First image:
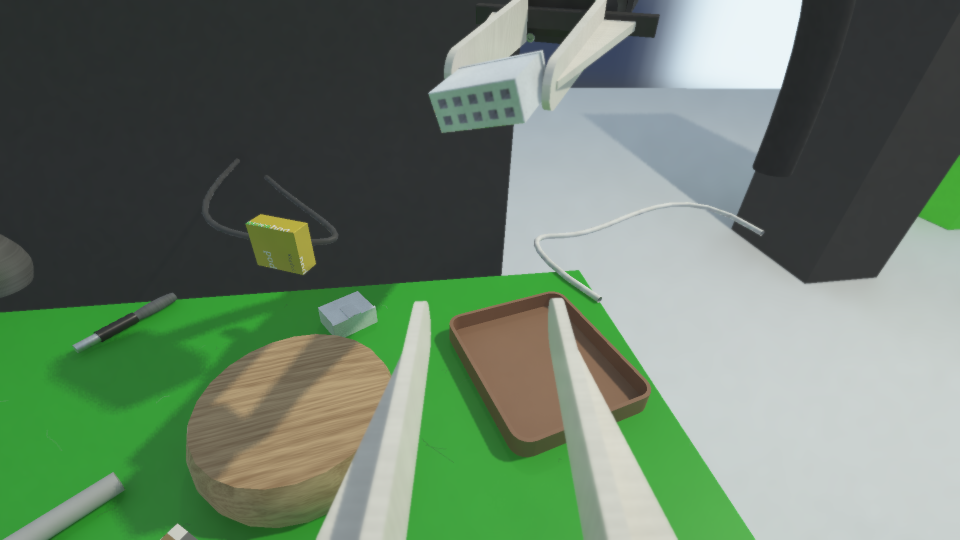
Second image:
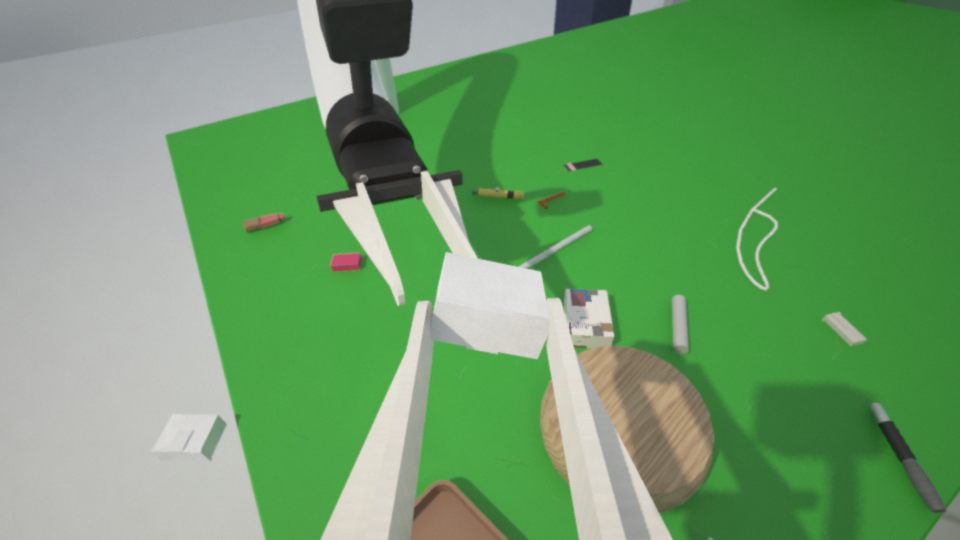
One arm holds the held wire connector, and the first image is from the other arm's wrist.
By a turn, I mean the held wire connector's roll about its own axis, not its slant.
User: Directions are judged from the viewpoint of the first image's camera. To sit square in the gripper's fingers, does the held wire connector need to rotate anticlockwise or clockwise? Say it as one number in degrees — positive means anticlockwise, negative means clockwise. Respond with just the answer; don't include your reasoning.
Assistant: -15

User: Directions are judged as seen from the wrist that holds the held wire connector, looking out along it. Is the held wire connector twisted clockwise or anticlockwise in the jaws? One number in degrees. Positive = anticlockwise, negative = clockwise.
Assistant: -15
